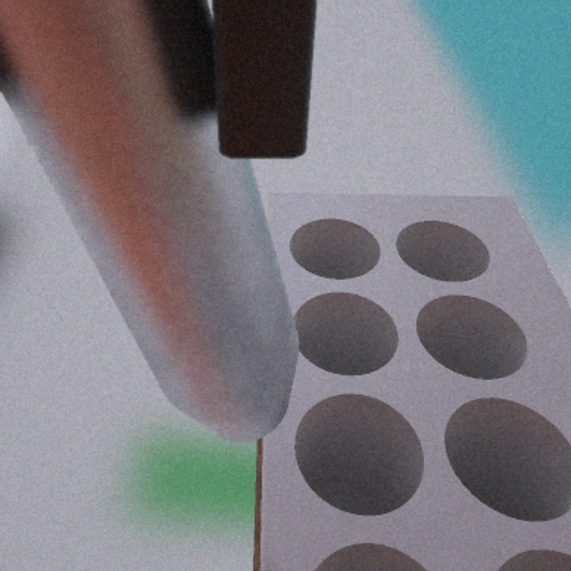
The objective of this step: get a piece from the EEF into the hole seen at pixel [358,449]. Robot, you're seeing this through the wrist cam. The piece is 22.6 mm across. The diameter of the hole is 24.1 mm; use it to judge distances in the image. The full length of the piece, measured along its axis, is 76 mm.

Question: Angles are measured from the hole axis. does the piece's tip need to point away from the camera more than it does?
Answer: no

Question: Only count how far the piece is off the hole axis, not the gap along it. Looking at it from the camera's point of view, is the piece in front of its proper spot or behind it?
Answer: front

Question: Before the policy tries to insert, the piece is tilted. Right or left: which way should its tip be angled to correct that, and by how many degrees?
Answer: Left, 12 degrees

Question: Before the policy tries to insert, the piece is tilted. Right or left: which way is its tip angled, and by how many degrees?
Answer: Right, 12 degrees

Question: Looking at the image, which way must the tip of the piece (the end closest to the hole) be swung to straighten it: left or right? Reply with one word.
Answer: left

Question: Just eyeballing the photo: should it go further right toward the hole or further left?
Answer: It should go further right.

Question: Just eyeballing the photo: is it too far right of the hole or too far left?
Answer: It's too far left.
